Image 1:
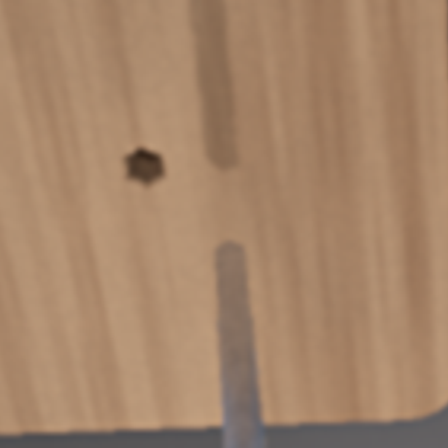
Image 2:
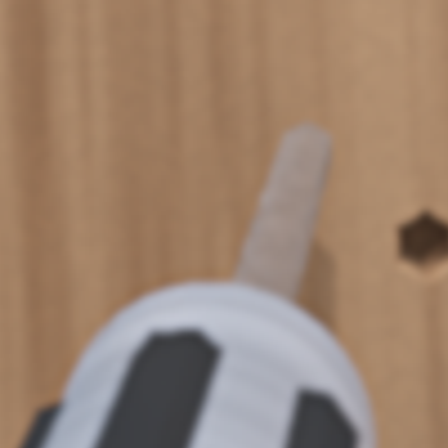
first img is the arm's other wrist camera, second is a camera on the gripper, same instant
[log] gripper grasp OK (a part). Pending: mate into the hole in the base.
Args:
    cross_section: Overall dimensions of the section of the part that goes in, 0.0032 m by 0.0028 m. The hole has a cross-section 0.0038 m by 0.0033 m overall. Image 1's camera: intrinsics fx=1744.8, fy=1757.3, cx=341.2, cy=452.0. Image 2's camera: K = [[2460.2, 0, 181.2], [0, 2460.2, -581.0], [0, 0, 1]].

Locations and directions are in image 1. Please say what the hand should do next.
Tilt the part's tail end 7° left and 2° to the far side, pivoting on its leading end. Twist it 3° counterclockwise, as seen from its tail end. Shift the part 8.7 mm left and 4.9 mm to the near side. Then slide it straight in.
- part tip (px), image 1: (229,253)
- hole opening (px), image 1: (144,166)
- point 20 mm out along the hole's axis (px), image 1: (113,308)
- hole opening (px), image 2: (427,245)
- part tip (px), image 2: (307,147)
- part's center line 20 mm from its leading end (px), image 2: (273,261)
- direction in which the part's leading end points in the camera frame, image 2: [0.14, 0.01, 0.99]
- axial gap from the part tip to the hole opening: 3.5 mm
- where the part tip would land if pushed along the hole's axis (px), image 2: (305,130)
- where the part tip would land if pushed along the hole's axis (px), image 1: (232,230)
